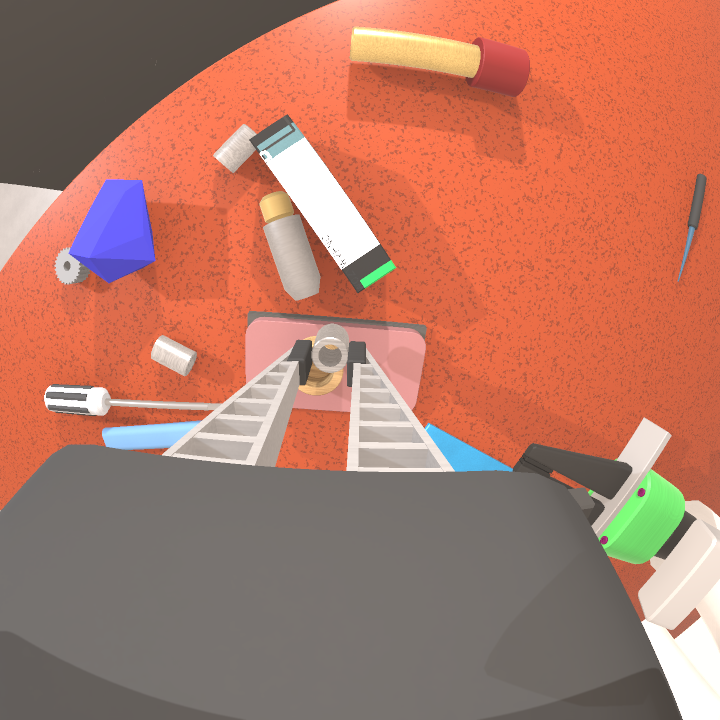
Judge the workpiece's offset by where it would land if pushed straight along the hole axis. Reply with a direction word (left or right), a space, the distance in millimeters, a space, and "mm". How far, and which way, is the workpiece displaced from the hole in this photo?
right 6.3 mm
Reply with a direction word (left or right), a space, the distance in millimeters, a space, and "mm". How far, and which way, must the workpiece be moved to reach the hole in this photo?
left 6.3 mm
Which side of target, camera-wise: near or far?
Near.
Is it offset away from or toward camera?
Toward
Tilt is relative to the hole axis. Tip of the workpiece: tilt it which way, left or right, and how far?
2° to the left
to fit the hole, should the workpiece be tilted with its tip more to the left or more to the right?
left
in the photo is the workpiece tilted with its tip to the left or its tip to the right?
right
